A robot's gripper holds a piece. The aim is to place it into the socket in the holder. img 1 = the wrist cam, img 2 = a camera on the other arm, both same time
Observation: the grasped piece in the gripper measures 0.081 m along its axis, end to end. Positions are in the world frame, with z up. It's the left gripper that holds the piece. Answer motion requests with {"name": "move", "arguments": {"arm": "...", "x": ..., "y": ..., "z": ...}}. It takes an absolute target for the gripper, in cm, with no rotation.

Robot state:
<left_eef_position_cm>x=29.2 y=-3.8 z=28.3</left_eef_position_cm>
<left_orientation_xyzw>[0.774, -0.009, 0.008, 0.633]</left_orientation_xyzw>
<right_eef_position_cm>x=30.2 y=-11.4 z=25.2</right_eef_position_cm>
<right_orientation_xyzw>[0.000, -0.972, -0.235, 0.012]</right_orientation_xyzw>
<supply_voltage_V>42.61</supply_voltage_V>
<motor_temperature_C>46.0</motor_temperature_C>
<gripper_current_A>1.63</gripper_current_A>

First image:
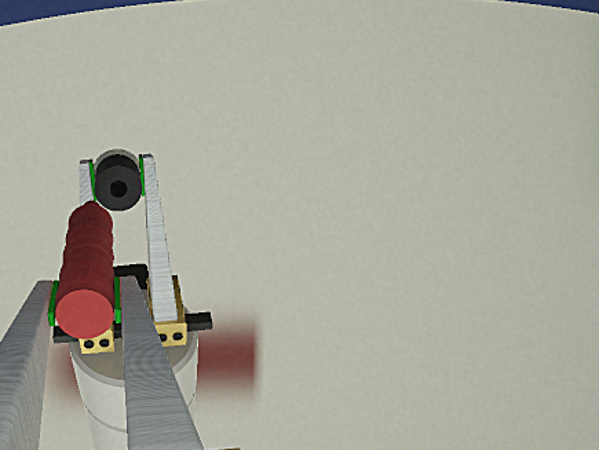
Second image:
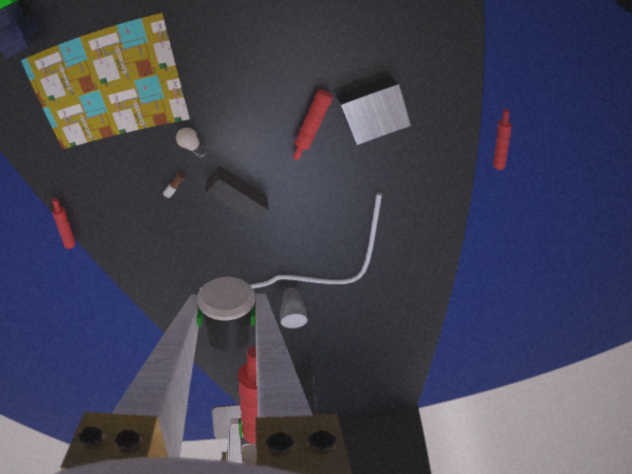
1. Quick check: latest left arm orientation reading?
[0.774, -0.009, 0.008, 0.633]
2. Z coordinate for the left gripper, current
28.3 cm
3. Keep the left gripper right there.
{"name": "move", "arguments": {"arm": "left", "x": 29.2, "y": -3.8, "z": 28.3}}
